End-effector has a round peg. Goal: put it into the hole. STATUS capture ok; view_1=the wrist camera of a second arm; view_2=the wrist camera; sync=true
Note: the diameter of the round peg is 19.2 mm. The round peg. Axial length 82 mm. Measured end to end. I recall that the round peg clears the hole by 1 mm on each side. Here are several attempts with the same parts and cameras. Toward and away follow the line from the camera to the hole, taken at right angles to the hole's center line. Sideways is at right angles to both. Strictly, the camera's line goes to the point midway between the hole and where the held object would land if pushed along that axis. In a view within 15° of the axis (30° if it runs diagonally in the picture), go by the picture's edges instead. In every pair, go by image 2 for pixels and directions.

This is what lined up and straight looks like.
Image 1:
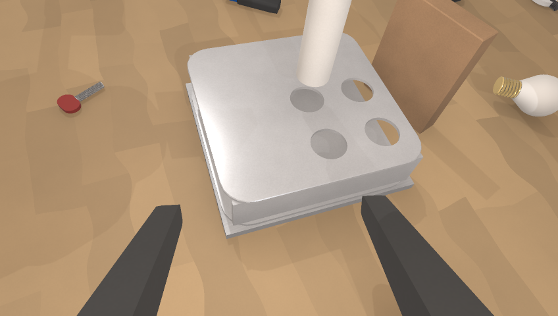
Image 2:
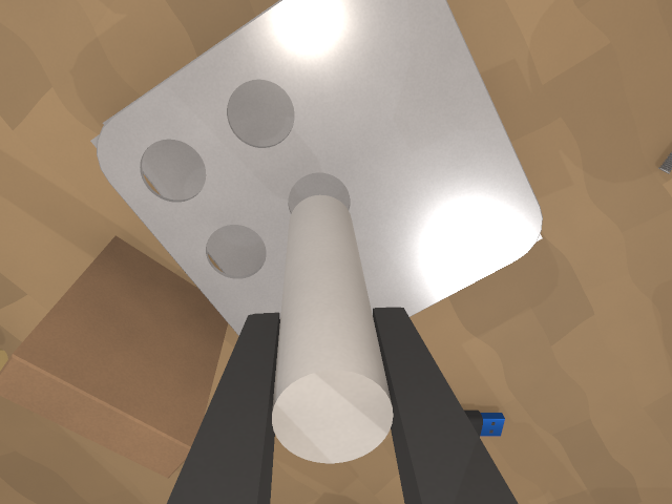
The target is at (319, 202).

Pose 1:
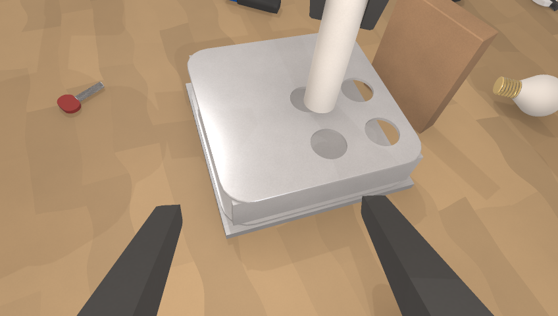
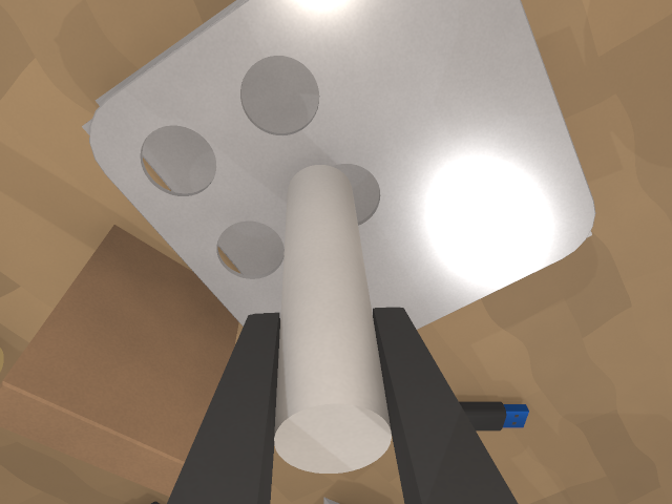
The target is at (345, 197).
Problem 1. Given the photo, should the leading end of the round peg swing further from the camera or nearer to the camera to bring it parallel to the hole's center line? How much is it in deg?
5 degrees further

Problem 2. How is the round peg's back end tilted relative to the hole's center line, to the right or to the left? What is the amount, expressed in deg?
1 degree left

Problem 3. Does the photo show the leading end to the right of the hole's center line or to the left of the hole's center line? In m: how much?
0.007 m left
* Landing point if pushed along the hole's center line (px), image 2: (319, 192)

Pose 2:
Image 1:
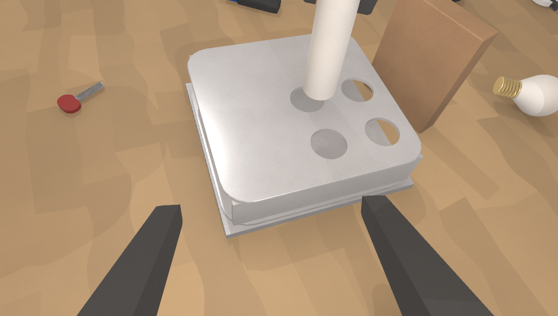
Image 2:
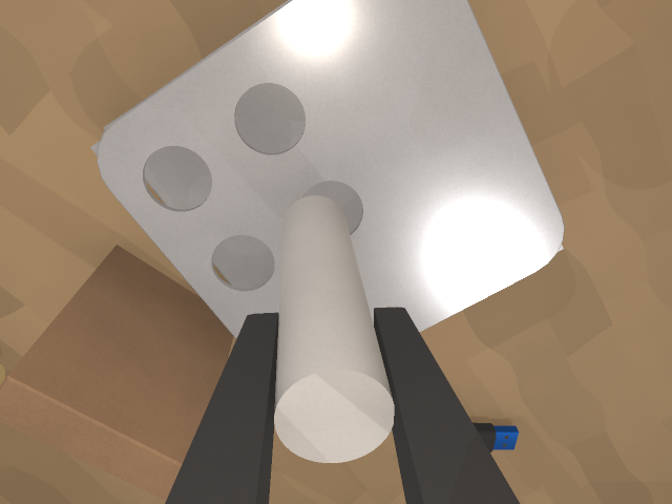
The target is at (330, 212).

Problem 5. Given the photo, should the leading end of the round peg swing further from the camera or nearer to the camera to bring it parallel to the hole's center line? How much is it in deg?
0 degrees

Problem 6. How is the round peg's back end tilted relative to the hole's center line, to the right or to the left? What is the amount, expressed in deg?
1 degree right

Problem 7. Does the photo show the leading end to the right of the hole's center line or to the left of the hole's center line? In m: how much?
0.005 m left
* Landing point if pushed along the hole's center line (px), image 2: (314, 212)

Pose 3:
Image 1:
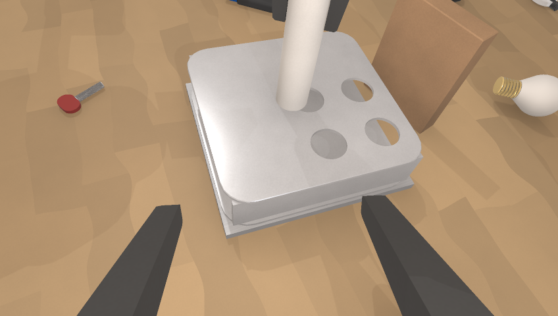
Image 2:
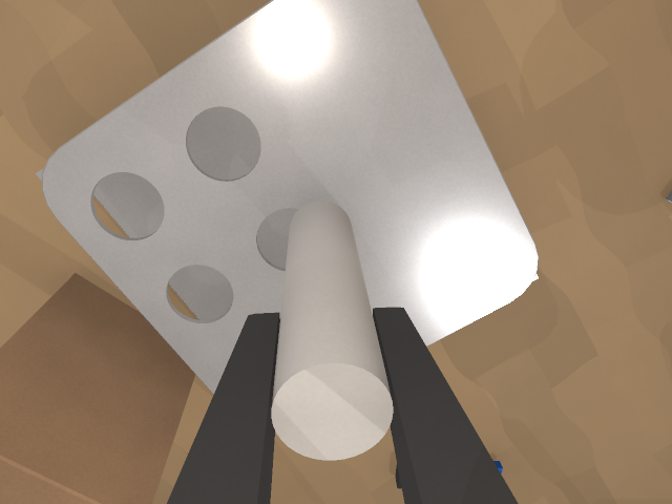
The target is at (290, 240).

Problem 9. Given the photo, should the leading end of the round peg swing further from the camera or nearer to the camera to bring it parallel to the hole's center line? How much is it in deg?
0 degrees

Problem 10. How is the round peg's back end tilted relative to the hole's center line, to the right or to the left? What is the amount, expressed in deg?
0 degrees

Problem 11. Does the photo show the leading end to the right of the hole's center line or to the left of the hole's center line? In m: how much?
0.009 m right
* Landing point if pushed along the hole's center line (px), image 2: (320, 230)

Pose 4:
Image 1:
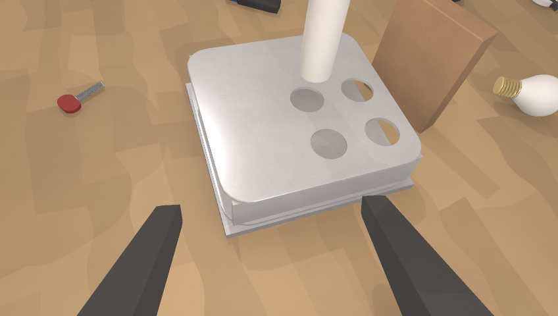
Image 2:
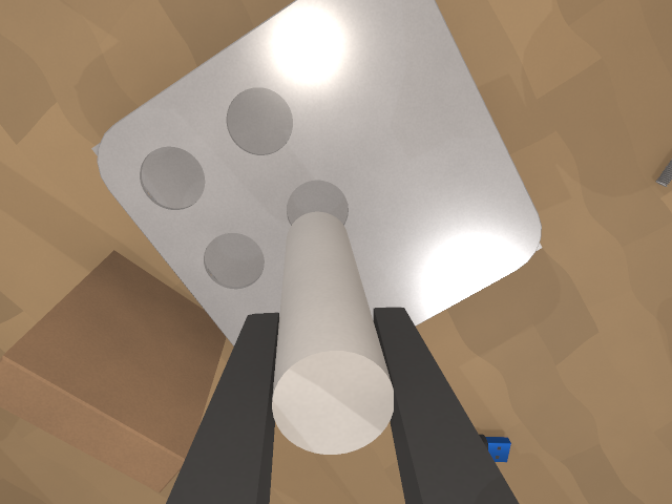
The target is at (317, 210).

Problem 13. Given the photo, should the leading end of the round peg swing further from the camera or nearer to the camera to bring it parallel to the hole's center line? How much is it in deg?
1 degree nearer

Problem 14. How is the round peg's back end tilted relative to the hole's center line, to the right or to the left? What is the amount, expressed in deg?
1 degree right

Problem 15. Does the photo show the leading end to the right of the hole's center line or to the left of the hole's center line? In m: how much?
0.001 m left
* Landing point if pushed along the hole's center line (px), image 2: (316, 223)

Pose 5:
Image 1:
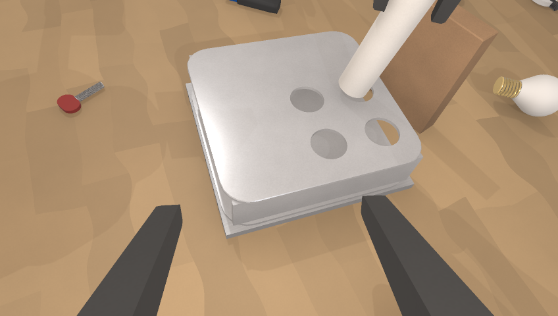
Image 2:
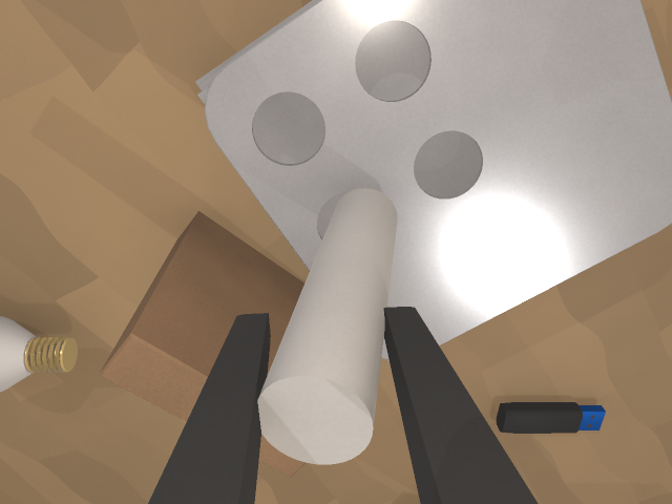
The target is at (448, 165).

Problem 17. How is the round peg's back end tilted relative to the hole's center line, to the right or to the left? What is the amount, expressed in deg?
11 degrees left

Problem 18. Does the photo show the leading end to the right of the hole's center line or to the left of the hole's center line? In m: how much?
0.029 m left
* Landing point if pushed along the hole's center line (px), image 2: (363, 211)
